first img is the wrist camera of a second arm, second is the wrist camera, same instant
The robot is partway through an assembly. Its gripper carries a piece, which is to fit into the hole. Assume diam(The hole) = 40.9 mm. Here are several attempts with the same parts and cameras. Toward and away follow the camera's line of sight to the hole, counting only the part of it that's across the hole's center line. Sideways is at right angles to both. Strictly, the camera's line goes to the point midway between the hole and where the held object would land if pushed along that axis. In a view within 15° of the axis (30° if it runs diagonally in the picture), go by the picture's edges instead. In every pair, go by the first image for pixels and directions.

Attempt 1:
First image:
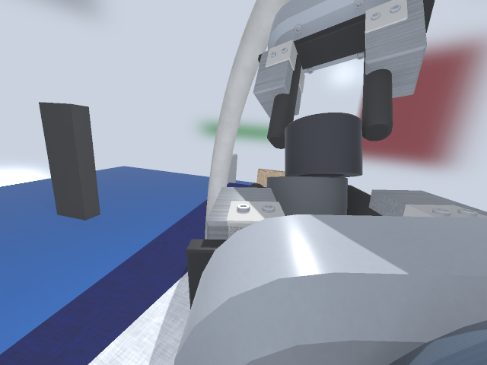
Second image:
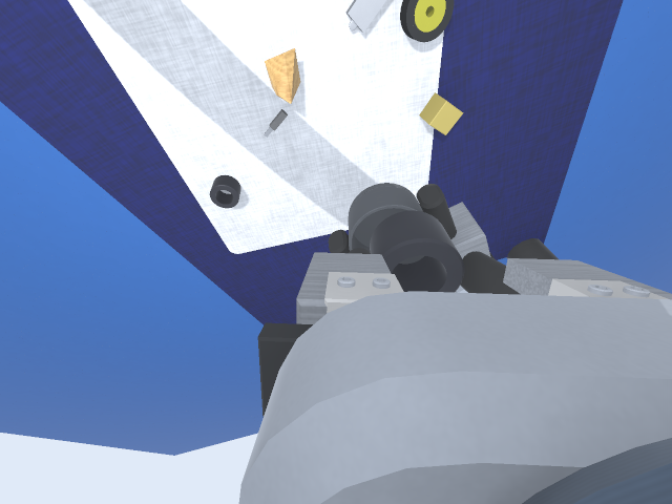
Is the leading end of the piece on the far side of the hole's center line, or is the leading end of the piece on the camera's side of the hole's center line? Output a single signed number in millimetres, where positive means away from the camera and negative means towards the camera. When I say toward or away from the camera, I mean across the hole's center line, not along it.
-2.2

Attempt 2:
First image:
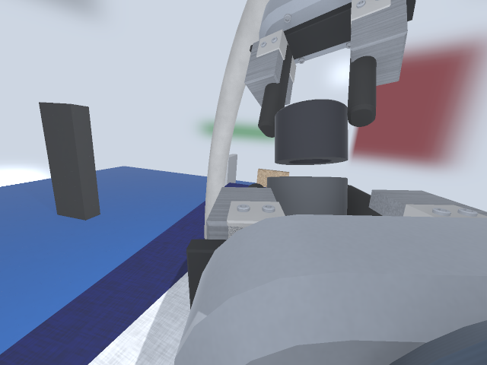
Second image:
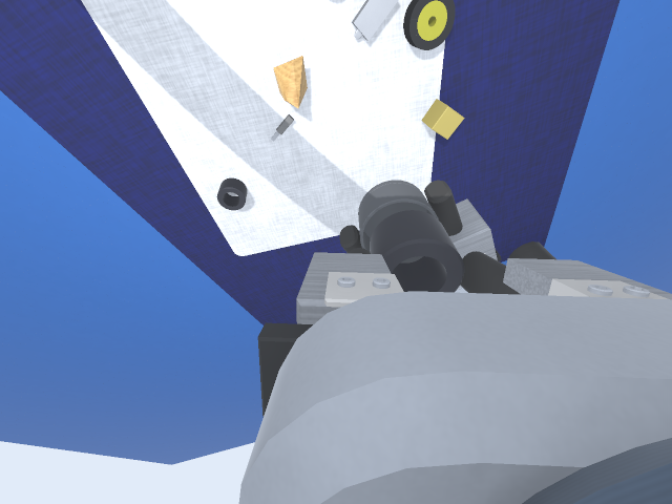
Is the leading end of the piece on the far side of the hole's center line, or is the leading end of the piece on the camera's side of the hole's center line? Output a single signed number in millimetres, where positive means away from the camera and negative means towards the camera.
-0.1

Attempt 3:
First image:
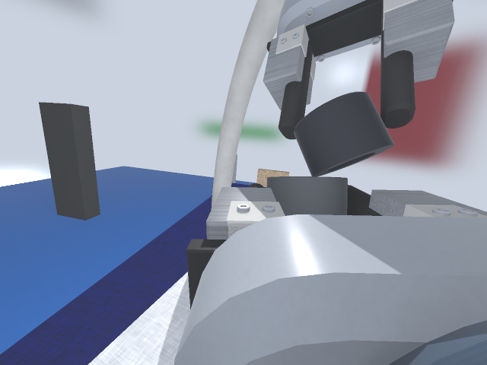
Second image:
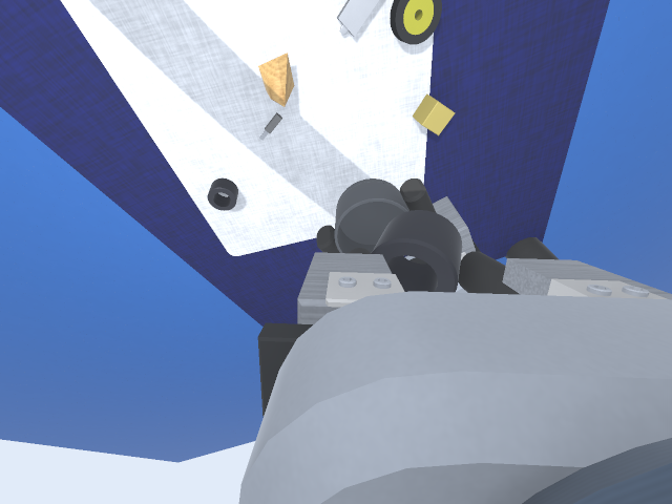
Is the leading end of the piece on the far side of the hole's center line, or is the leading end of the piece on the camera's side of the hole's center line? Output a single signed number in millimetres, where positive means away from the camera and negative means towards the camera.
-4.0

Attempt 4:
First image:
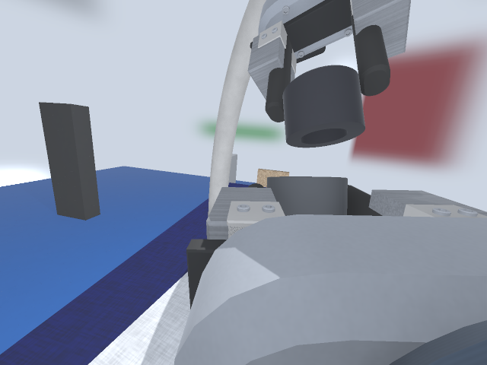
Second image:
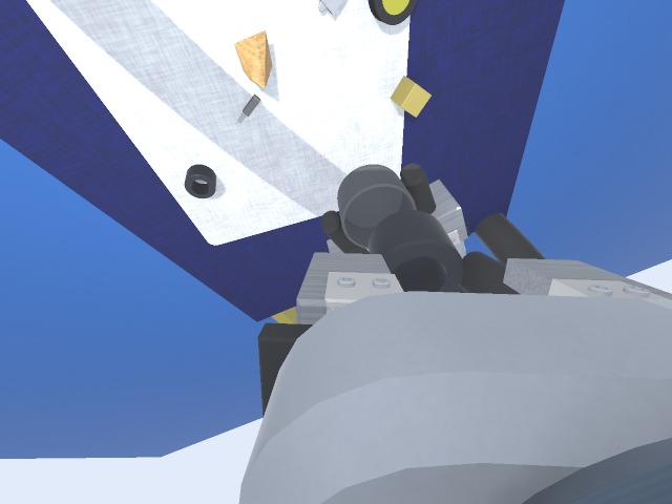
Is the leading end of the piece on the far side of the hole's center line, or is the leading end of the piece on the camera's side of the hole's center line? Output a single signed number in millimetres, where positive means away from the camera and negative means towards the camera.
-4.3
